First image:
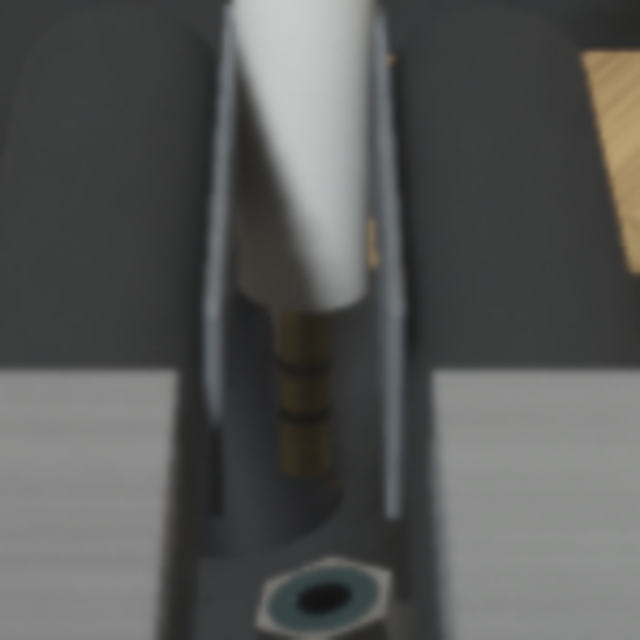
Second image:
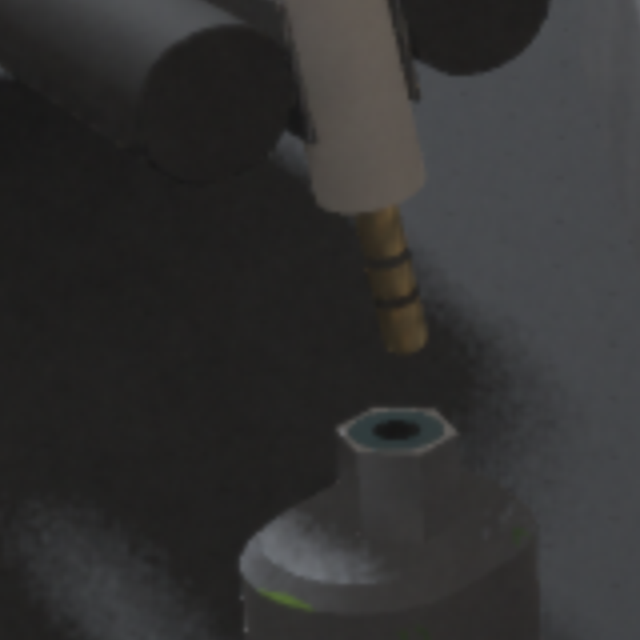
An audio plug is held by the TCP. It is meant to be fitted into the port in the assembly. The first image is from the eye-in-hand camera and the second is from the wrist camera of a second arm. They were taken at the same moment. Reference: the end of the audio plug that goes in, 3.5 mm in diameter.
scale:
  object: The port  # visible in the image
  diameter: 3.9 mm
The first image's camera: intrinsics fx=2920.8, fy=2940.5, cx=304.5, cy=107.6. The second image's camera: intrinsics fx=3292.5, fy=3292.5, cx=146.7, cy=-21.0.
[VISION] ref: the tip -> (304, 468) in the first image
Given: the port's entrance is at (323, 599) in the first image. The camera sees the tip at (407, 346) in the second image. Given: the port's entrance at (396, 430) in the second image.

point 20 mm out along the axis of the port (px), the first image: (268, 337)
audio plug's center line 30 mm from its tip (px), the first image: (304, 49)
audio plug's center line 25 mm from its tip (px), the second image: (341, 57)
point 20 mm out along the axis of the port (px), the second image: (385, 195)
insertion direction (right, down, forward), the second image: [0.07, 0.96, 0.28]
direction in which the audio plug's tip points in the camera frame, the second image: [0.23, 0.91, 0.34]
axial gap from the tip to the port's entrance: 8 mm
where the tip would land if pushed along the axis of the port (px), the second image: (412, 444)
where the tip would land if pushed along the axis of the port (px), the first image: (327, 573)

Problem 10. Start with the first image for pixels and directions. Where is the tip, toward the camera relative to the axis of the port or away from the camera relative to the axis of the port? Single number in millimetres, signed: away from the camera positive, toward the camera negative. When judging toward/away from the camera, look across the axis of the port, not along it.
3

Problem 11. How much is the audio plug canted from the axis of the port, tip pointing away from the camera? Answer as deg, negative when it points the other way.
1.3

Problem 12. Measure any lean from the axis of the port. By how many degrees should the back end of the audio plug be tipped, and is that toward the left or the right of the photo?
10.2°, toward the left.
